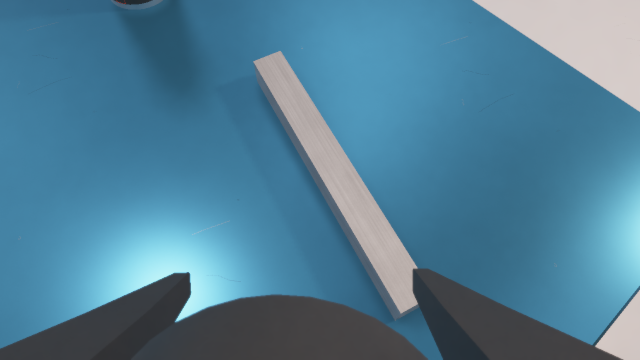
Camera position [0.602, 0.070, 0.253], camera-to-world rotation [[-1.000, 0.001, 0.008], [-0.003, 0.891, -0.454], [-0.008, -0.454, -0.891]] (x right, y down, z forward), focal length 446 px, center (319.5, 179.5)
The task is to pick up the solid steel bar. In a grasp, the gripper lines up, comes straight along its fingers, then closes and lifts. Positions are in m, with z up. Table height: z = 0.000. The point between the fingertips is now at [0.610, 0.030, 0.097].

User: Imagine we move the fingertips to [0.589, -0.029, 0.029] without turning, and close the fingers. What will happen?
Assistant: The fingers miss it, and close on air.

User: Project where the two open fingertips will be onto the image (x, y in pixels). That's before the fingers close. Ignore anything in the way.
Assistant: [276, 206] and [418, 204]

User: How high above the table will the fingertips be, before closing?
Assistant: 0.029 m
